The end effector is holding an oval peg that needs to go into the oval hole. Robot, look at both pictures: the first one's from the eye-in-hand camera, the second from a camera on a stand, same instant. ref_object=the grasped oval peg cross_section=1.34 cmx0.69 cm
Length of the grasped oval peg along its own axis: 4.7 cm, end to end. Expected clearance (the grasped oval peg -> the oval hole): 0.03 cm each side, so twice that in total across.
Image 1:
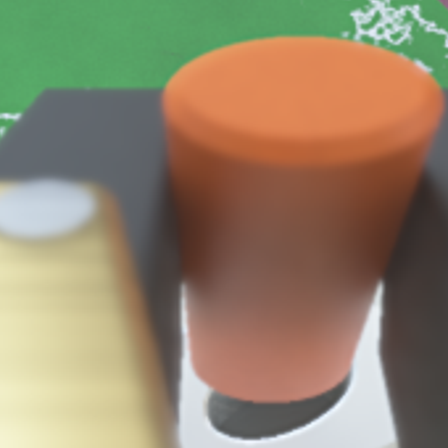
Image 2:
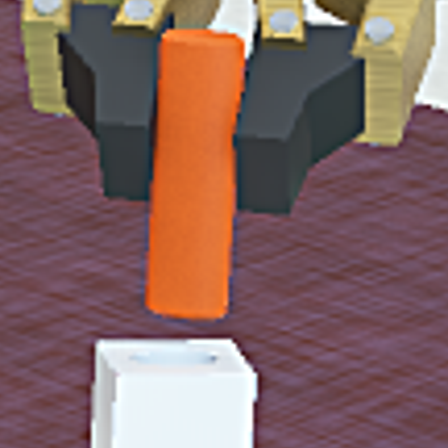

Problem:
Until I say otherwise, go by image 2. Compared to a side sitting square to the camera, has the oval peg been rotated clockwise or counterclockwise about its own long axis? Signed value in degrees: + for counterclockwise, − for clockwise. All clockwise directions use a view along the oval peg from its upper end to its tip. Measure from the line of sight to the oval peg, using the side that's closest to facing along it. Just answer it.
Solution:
-8
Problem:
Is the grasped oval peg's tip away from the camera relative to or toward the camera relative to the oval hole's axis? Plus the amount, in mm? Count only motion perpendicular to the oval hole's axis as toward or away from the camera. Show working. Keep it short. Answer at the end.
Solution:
Image 2: tip at (185, 313), oval hole at (175, 357)
Image 1: tip at (270, 362), oval hole at (280, 388)
Let g be the gap along the axis, d the offset away from image 2's camera, and s the offset to the right in image 2
s ≈ 1.2 mm
In image 2 it looks 7.1 mm out along the axis: 0.94 g + 0.34 d = 7.1
In image 1 it looks 1.8 mm out along the axis: 0.25 g - 0.92 d - 0.32 s = 1.8
Solving: g = 7.7 mm, d = -0.3 mm
=> Toward, 0.3 mm
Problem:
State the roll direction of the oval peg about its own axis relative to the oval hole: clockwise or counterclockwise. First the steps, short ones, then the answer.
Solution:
Across its tip, its midline runs from (151, 310) to (219, 317)
Matched to the oval hole, that would run from (151, 314) to (219, 313)
So it's rolled about 22° clockwise
=> Clockwise
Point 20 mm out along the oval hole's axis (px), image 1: (292, 319)
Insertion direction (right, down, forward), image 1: [0.00, 0.54, 0.84]
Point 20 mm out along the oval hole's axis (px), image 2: (182, 240)
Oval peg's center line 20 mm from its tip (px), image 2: (192, 196)
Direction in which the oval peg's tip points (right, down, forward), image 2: [-0.01, 0.94, 0.33]
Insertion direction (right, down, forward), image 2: [-0.01, 0.94, 0.33]
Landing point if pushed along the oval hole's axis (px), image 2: (182, 358)
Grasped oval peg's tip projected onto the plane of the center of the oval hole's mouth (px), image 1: (267, 386)
